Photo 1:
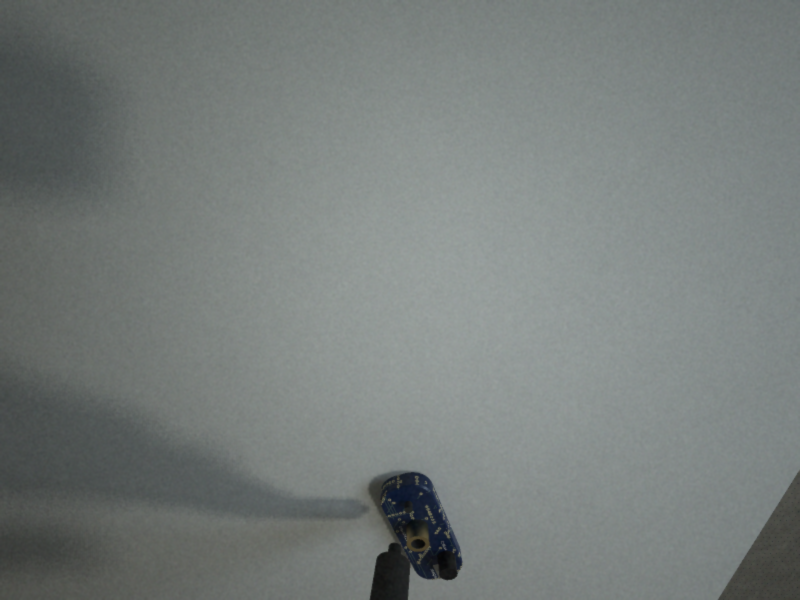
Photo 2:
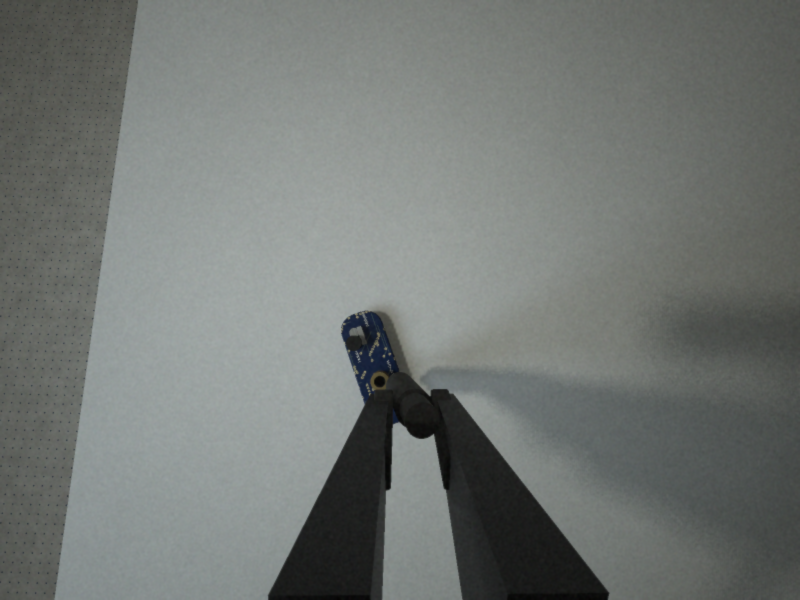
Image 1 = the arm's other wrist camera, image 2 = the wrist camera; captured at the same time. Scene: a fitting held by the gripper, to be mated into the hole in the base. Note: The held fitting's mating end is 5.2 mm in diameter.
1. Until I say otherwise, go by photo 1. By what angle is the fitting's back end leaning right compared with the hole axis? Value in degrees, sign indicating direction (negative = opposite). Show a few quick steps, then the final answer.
Leading end at (395, 546)
10 mm back along its center line: (391, 577)
If it were straight, that would be at (394, 578)
The difference has a component of 3.2 px left
At about 2.74 px/mm, that's 3.2 / 2.74 = 1.2 mm
Its back end leans asin(1.2 / 10) = 7° that way, so its leading end points right
Answer: -7

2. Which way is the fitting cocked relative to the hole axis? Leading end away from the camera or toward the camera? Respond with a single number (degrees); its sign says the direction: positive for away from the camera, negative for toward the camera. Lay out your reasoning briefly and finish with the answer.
Leading end at (395, 546)
10 mm back along its center line: (391, 577)
If it were straight, that would be at (394, 578)
The difference has a component of 0.0 px away from the camera
At about 1.74 px/mm, that's 0.0 / 1.74 = 0.0 mm
Its back end leans asin(0.0 / 10) = 0° that way
Answer: 0

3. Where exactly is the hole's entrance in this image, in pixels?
(418, 544)

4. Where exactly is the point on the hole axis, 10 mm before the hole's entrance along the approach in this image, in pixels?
(419, 574)

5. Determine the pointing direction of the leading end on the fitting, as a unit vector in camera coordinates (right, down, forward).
[0.12, -0.32, 0.94]

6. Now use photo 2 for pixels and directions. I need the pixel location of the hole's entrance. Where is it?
(379, 381)

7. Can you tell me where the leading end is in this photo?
(398, 383)

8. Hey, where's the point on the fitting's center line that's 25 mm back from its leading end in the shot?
(405, 395)

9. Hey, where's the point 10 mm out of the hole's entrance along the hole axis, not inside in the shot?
(378, 385)

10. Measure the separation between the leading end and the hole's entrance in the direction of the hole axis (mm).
1.5

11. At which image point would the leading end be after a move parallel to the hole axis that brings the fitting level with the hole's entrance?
(398, 383)

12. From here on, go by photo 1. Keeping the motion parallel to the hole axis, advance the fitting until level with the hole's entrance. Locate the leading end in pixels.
(395, 542)

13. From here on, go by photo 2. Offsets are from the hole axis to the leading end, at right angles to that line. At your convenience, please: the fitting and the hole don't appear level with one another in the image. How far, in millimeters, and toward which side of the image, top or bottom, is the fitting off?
Toward the bottom, 0.9 mm

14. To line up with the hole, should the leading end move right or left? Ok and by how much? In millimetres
9.3 mm left

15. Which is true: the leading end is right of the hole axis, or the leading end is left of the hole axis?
right
